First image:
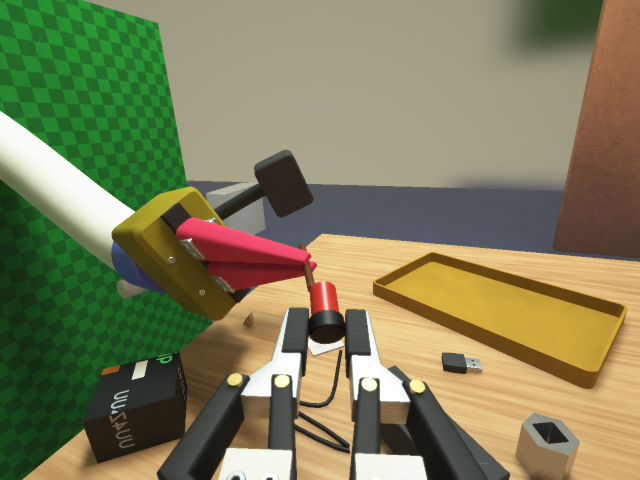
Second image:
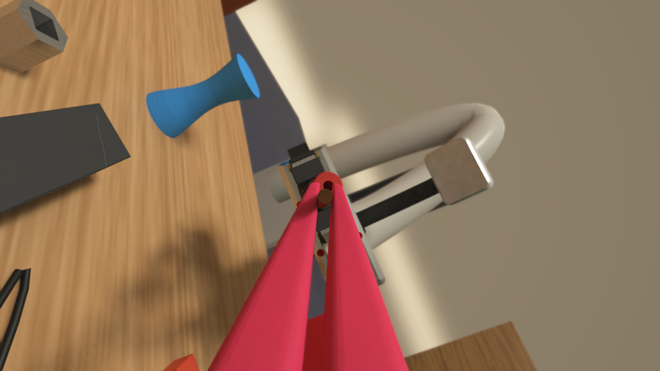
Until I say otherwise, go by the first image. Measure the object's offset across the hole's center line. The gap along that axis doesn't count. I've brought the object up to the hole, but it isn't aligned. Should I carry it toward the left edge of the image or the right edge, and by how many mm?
The right edge, 5.0 mm

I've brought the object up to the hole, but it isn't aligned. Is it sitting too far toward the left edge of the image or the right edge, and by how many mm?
The left edge, 5.0 mm

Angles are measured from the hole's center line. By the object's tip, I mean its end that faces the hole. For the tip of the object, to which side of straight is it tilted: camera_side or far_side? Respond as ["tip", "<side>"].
["tip", "camera_side"]

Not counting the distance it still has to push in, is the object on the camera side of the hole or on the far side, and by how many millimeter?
On the far side, 4.2 mm.

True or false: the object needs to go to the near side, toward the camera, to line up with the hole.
True

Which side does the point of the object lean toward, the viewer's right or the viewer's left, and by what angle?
The viewer's right, 5°

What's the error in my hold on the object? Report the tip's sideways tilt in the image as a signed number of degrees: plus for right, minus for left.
5°
